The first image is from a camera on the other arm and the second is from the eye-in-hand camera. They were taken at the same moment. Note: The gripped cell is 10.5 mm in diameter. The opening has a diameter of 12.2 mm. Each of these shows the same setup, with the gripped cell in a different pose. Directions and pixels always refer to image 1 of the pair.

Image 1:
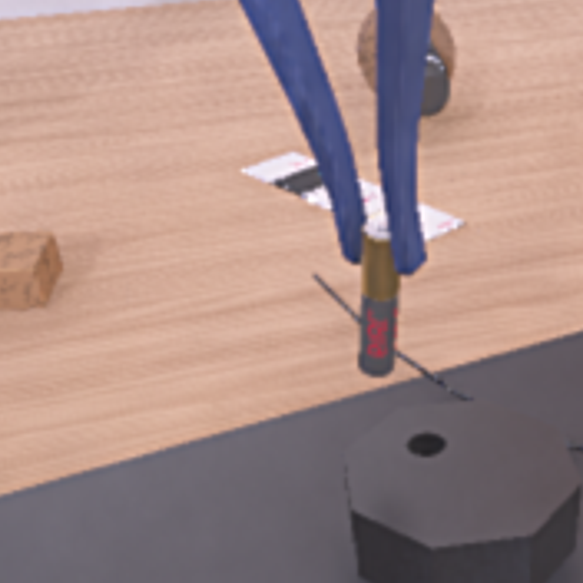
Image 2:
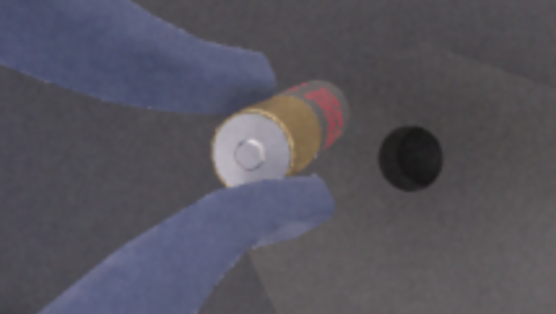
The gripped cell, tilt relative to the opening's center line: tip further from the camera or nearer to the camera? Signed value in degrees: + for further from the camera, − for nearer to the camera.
5
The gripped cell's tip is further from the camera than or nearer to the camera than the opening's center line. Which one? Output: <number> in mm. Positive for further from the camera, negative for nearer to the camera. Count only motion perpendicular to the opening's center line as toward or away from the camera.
2.3
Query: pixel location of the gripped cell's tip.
(376, 367)

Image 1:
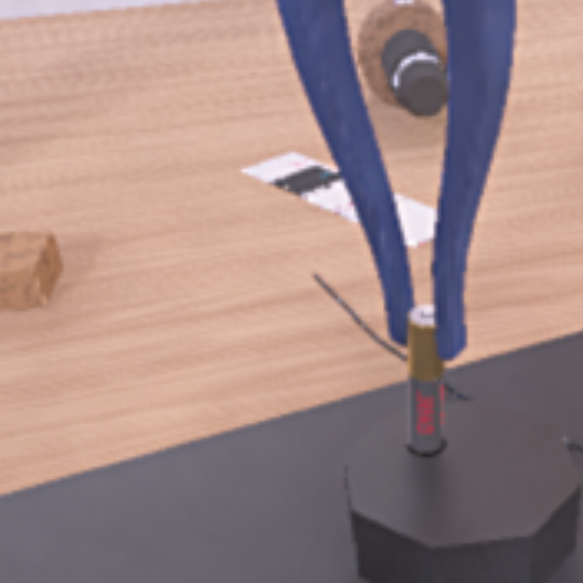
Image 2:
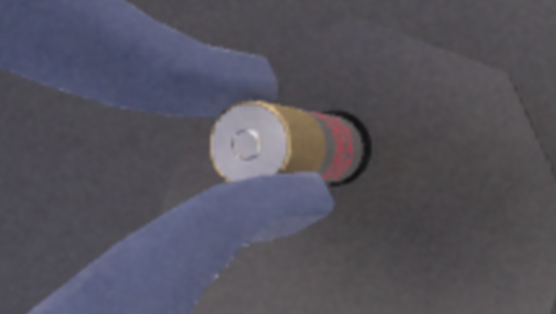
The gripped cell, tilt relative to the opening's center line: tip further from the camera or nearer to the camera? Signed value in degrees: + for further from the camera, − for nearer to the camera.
2
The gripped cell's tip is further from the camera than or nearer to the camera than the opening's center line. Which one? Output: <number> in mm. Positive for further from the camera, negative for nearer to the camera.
-0.3
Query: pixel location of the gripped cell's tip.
(425, 442)

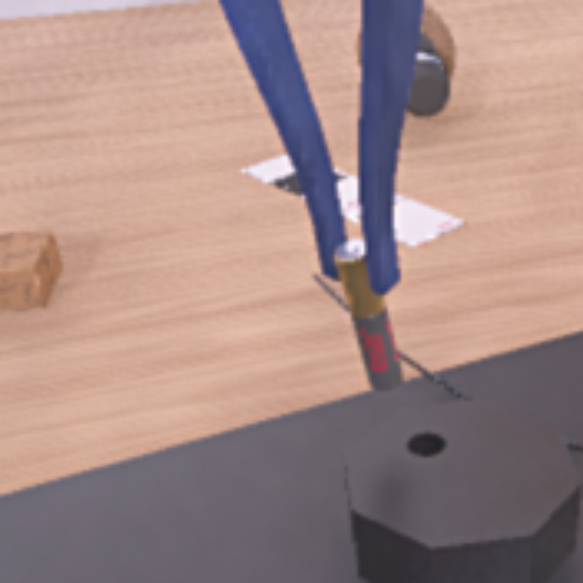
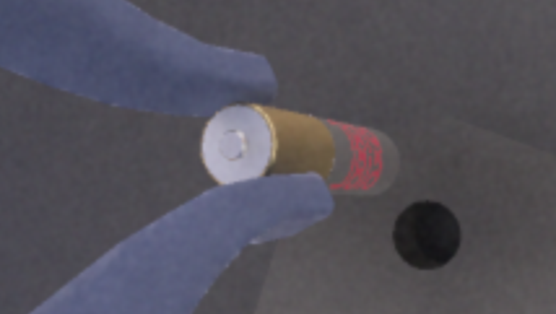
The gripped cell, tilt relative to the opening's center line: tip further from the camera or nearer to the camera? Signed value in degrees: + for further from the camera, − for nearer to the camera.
4
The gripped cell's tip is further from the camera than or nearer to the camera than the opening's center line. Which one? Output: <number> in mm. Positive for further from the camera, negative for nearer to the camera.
7.9
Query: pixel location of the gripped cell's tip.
(386, 381)

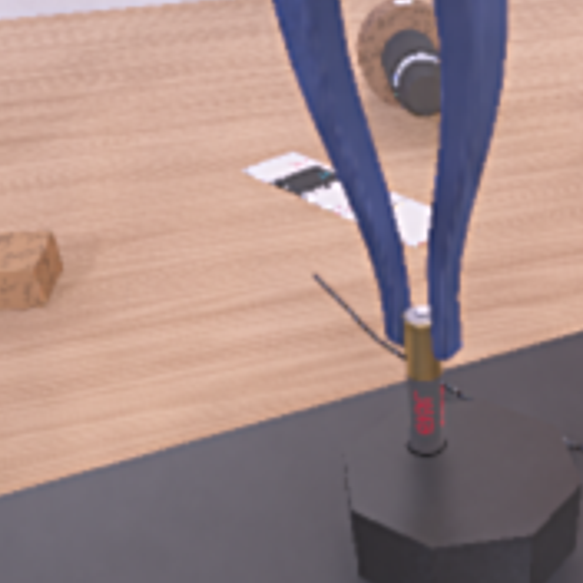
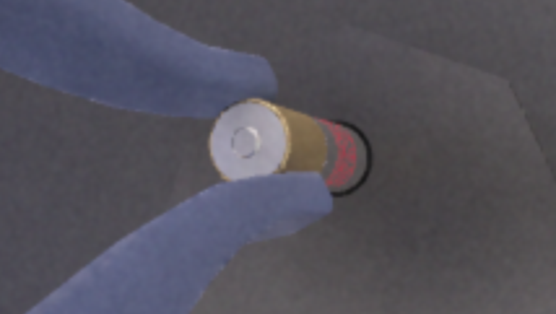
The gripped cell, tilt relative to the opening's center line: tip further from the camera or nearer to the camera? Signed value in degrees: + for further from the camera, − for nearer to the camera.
0
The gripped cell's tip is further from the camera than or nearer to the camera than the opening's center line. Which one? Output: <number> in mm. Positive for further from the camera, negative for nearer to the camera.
0.0
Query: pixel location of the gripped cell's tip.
(426, 444)

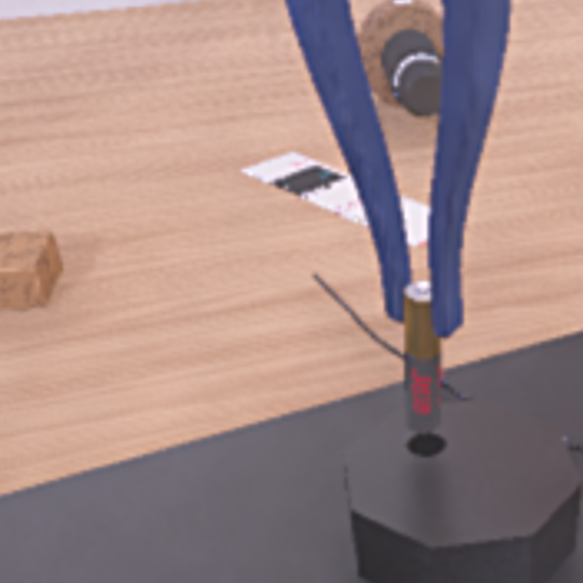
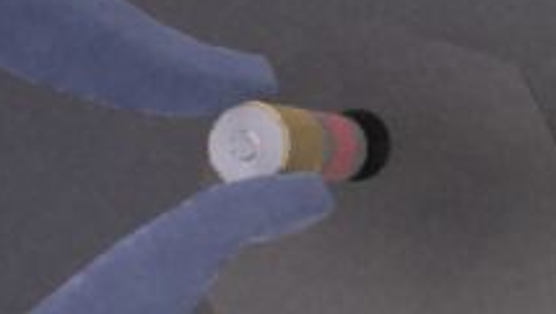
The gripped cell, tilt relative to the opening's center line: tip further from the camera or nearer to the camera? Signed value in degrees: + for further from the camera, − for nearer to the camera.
1
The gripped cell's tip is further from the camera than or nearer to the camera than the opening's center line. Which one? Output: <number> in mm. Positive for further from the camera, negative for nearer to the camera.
-1.2
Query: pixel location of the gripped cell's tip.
(423, 423)

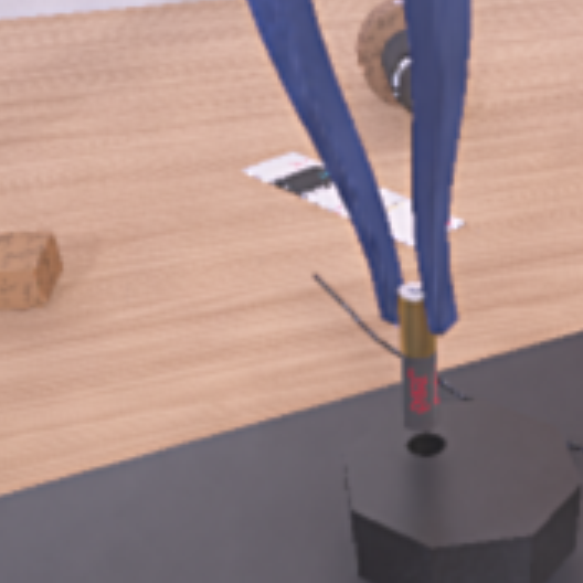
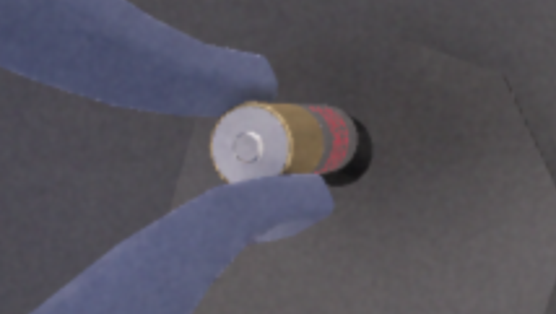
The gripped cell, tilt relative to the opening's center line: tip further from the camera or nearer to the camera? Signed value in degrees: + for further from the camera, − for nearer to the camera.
0
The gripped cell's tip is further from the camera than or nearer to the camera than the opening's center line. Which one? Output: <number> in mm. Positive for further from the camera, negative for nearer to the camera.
1.6
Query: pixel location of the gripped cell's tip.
(421, 423)
